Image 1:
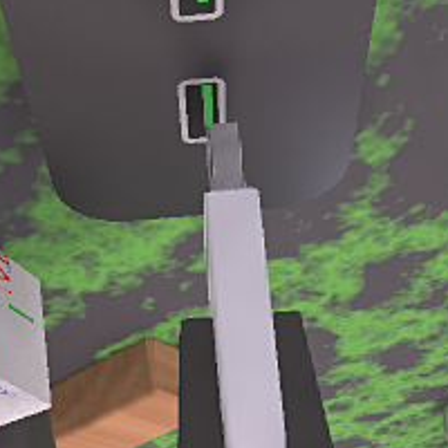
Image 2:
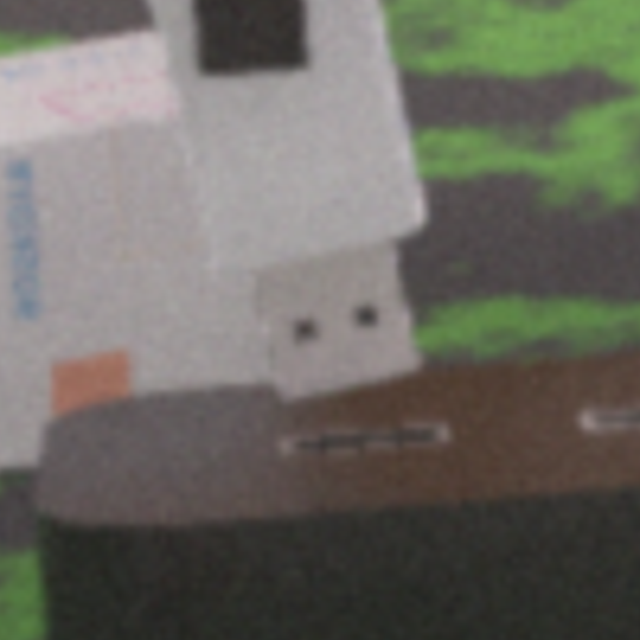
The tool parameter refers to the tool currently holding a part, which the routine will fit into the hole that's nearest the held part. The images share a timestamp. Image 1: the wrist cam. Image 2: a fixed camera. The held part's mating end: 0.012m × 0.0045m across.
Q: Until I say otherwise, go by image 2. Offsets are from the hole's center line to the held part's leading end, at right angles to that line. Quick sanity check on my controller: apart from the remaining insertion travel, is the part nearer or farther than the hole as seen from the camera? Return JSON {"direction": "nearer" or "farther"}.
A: {"direction": "nearer"}
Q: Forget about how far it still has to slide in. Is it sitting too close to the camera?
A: Yes
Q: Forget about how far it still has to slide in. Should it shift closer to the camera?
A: No
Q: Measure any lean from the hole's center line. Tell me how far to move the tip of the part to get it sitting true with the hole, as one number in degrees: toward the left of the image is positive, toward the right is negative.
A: 8.9°
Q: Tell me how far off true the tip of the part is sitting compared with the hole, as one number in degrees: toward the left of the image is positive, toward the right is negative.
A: -8.9°
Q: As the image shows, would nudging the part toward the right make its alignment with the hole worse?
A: No
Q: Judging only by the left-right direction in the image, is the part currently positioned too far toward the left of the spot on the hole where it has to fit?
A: Yes
